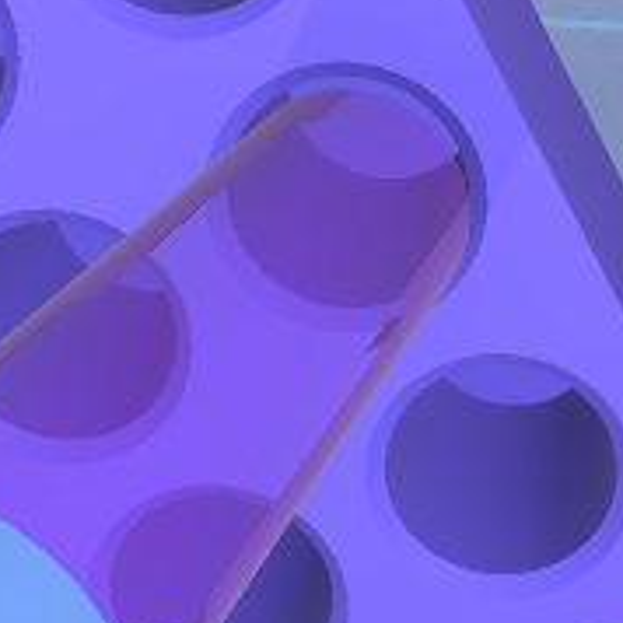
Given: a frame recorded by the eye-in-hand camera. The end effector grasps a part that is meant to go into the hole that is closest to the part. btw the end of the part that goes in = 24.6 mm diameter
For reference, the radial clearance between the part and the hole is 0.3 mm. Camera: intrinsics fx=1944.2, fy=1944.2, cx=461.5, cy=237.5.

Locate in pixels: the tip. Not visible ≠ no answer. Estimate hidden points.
[353, 204]

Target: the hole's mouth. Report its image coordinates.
[345, 200]

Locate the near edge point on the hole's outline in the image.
[384, 88]

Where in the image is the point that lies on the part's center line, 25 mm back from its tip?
[278, 288]

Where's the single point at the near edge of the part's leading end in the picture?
[387, 107]

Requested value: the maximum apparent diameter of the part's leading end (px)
218 px

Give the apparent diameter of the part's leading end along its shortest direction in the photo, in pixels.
199 px

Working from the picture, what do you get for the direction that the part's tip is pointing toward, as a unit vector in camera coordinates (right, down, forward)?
[0.22, -0.32, 0.92]

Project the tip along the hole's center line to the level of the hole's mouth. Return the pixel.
[355, 198]

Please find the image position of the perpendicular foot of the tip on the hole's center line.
[343, 206]

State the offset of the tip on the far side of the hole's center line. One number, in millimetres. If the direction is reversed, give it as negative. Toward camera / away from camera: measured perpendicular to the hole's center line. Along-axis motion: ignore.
-1

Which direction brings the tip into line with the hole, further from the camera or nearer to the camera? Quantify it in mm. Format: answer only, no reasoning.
Further, 1 mm

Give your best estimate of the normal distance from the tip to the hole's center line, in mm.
1 mm
